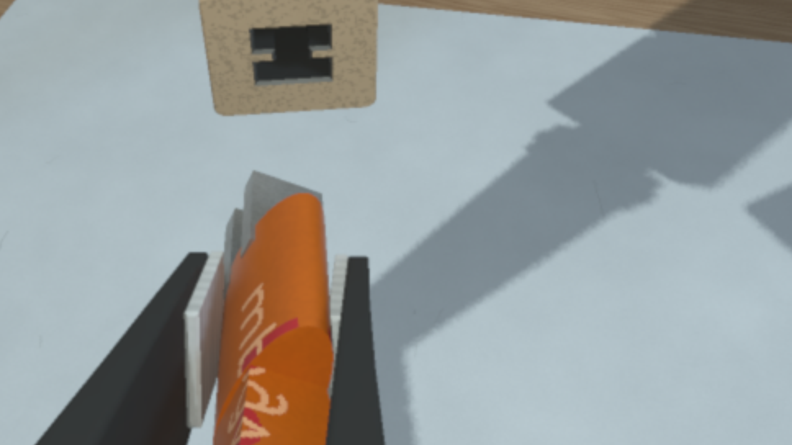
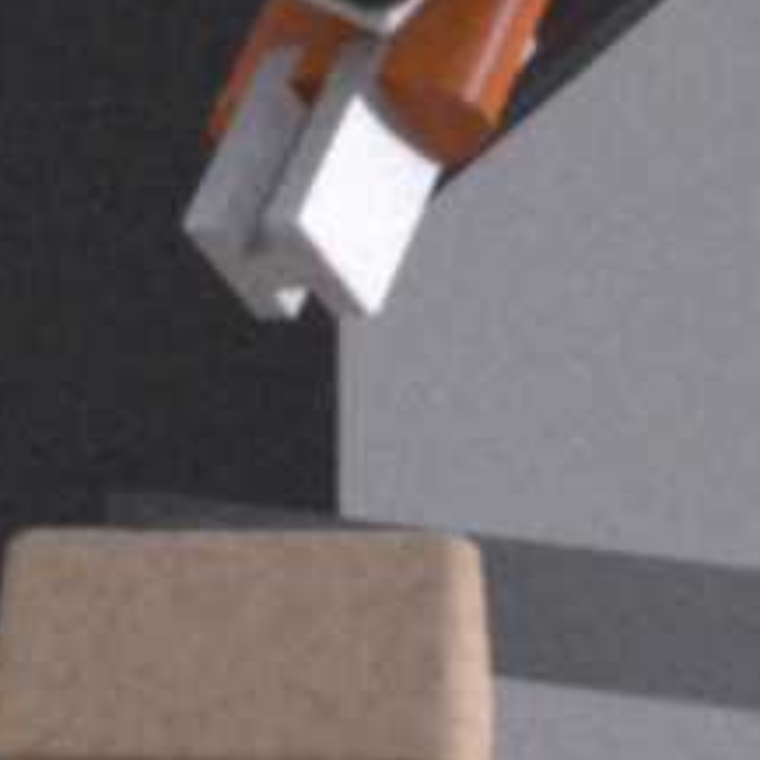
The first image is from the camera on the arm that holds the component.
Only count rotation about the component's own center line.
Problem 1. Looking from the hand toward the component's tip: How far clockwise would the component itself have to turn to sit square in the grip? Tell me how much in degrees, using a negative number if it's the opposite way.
-24

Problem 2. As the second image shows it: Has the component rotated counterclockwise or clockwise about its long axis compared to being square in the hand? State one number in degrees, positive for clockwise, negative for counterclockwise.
-24
